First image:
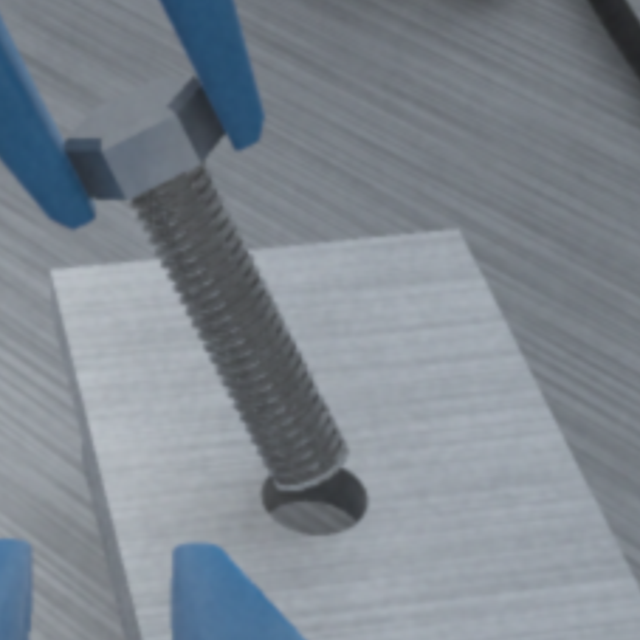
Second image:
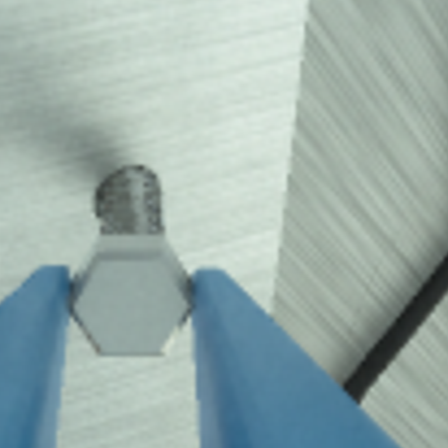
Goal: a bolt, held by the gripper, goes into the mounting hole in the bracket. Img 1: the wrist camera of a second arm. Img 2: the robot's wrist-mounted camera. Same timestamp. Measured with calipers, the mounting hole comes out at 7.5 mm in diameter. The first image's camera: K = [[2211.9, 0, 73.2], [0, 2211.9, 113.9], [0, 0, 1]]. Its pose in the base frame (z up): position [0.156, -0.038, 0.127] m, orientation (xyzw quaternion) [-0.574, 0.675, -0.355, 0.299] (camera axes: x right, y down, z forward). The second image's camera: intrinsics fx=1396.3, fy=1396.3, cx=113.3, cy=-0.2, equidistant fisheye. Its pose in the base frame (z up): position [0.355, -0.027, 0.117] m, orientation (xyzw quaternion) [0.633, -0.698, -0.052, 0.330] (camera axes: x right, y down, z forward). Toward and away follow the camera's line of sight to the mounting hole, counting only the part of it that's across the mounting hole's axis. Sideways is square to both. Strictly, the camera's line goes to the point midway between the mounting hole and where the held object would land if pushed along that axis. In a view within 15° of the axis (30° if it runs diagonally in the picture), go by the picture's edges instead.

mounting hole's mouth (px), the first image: (314, 496)
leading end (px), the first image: (312, 468)
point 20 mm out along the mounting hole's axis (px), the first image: (334, 273)
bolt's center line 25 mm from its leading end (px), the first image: (156, 161)
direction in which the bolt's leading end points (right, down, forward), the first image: [0.44, 0.86, 0.24]
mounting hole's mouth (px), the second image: (126, 195)
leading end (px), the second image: (133, 195)
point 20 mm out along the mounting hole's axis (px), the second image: (213, 323)
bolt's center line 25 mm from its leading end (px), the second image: (131, 287)
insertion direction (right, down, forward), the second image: [-0.40, -0.49, 0.78]
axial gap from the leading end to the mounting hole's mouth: 0.16 cm
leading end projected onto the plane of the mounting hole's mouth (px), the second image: (127, 185)
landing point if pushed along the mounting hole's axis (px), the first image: (311, 484)
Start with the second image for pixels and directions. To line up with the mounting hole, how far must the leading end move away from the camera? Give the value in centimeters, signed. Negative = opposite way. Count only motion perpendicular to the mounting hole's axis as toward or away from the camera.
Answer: 0.11
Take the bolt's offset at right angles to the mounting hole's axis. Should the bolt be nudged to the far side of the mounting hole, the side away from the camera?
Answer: Yes
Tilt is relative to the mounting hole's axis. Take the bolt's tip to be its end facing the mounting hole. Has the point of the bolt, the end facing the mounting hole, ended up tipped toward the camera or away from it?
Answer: Away from it
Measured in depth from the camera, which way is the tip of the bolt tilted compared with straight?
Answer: Away from the camera
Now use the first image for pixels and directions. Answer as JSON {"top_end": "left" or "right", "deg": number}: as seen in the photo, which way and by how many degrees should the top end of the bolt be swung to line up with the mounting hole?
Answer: {"top_end": "right", "deg": 29}
